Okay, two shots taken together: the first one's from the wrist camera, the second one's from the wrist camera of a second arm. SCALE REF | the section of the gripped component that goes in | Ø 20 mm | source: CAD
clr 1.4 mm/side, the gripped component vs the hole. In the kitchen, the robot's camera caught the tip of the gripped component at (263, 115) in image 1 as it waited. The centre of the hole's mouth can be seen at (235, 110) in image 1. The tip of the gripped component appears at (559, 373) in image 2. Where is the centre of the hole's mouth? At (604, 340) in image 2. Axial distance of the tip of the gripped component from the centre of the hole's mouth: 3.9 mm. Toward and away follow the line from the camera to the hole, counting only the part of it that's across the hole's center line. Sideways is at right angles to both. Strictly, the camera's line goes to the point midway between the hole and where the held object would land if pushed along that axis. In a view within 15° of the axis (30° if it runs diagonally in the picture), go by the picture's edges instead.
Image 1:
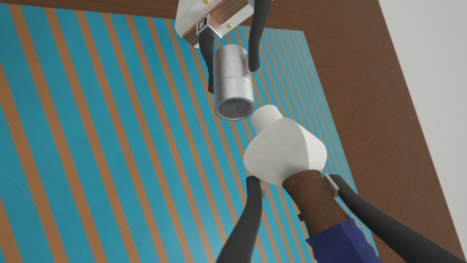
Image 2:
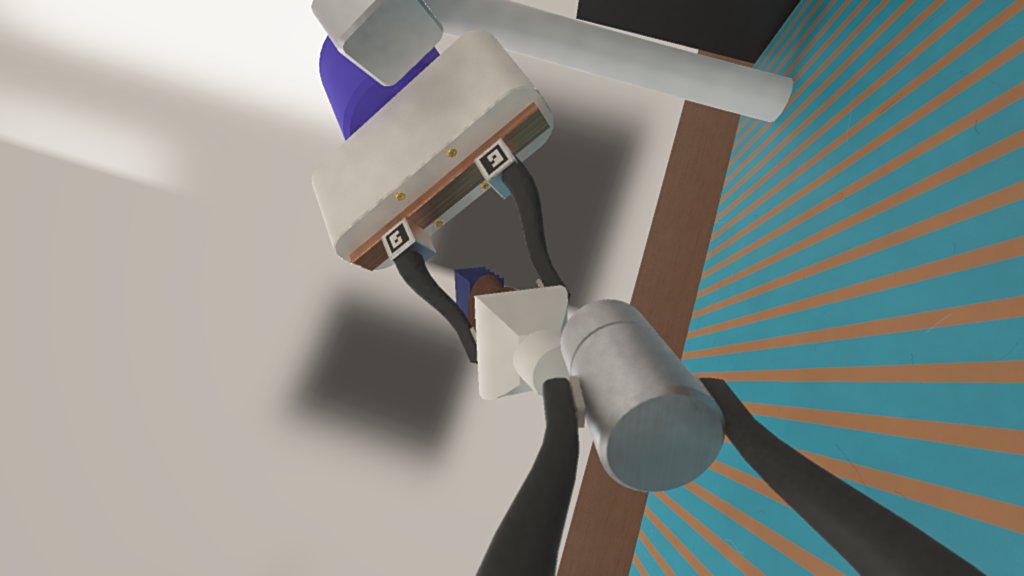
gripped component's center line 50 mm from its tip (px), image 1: (302, 180)
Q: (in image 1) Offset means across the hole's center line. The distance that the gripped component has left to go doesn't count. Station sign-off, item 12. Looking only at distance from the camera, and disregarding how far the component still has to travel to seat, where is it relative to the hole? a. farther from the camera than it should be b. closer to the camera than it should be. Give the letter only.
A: a
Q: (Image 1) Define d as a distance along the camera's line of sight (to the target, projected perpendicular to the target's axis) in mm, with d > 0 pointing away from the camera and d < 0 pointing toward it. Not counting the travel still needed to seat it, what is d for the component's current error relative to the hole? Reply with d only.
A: 4.5
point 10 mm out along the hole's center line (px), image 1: (236, 122)
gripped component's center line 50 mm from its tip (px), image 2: (506, 327)
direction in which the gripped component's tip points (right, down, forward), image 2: [0.37, 0.23, -0.90]
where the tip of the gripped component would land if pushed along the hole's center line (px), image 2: (561, 379)
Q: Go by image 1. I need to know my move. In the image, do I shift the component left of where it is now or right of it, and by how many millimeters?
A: Left of it, 18.5 mm
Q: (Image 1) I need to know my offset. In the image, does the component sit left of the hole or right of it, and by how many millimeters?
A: Right of it, 18.5 mm
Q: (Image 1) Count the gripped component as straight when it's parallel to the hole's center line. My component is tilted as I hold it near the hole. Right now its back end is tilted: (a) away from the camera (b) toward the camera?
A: b
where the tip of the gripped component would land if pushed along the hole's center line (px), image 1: (262, 110)
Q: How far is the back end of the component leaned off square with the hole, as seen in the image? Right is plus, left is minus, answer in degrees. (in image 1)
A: 18°
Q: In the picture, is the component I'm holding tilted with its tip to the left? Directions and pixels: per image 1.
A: Yes
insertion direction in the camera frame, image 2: [0.08, 0.35, -0.93]
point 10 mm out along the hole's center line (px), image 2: (596, 327)
